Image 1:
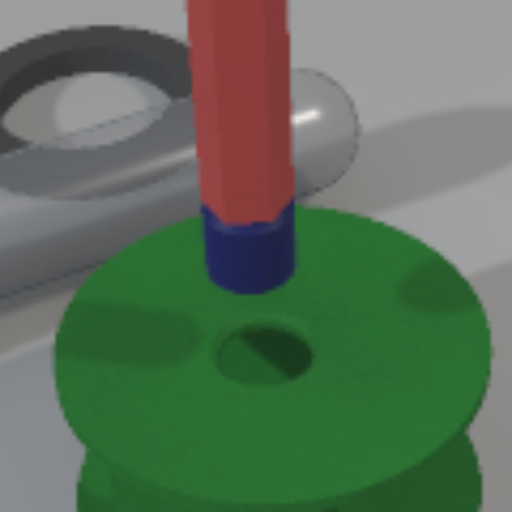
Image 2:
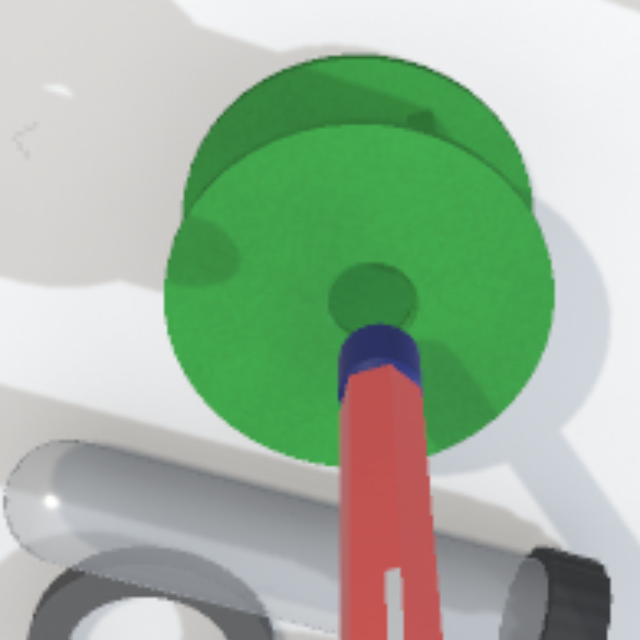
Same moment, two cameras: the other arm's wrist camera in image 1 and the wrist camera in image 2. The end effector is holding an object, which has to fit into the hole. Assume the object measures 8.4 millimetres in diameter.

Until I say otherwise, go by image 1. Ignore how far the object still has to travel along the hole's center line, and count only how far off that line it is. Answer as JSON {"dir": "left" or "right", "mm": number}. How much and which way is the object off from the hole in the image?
{"dir": "left", "mm": 0.9}
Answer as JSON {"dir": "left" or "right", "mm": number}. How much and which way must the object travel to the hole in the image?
{"dir": "right", "mm": 0.9}
